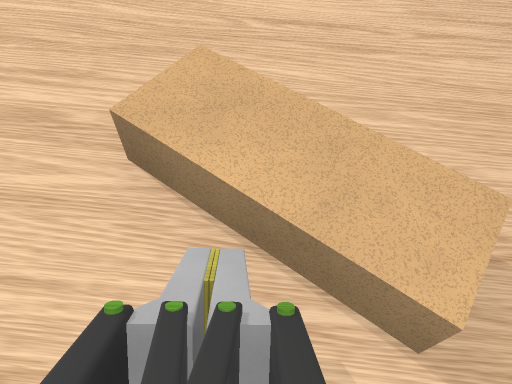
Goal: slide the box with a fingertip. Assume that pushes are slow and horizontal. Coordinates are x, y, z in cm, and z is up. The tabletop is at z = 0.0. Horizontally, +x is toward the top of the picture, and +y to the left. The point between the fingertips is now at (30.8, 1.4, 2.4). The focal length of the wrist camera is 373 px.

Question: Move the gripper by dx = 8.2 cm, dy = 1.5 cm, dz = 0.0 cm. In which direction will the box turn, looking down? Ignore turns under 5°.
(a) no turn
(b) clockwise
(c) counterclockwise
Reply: b

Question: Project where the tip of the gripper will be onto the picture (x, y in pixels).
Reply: (195, 126)

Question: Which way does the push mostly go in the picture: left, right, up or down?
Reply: up

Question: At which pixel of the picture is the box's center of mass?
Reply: (293, 176)

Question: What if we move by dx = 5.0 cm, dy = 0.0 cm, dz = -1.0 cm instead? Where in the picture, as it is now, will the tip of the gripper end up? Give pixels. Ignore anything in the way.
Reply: (221, 189)
